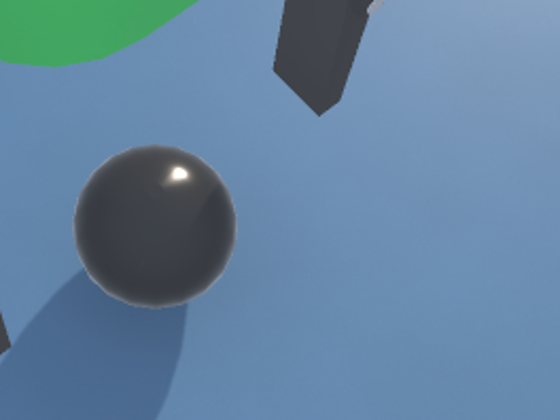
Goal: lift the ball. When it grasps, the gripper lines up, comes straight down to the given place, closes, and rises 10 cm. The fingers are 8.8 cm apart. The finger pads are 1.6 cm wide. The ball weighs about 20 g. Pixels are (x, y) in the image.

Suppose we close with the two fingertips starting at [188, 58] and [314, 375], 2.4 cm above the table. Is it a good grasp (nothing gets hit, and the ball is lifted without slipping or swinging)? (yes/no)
no
